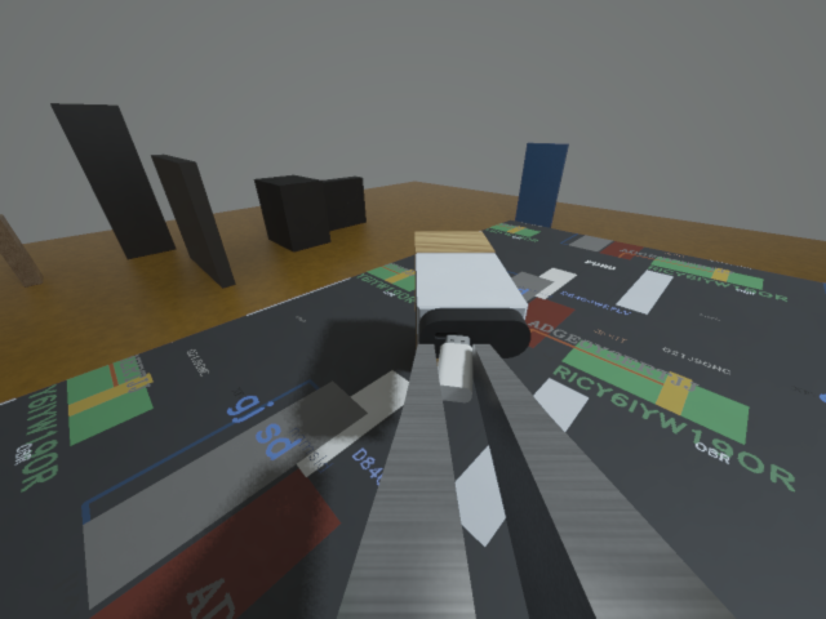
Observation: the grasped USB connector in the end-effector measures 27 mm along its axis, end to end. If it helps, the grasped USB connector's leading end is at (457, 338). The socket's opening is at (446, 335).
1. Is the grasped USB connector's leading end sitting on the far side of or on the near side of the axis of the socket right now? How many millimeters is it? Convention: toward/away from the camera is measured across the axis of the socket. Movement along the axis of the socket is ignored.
2.4 mm to the near side
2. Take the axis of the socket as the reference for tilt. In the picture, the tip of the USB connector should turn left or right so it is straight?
left
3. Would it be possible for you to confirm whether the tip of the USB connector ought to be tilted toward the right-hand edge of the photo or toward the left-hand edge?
It ought to be tilted toward the left-hand edge.
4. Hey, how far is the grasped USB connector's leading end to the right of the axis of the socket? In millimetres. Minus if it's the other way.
3.9
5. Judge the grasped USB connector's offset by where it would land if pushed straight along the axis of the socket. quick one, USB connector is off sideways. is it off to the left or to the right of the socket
to the right
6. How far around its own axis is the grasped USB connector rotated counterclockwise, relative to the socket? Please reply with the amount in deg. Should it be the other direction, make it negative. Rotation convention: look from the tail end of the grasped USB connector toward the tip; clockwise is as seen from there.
-0.4
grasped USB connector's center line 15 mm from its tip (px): (455, 366)
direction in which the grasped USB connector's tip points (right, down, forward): [0.17, -0.50, 0.85]
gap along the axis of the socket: 6.1 mm
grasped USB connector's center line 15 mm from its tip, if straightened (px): (463, 366)
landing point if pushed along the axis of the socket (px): (455, 328)
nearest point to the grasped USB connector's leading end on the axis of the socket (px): (447, 345)
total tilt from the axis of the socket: 9.7 deg
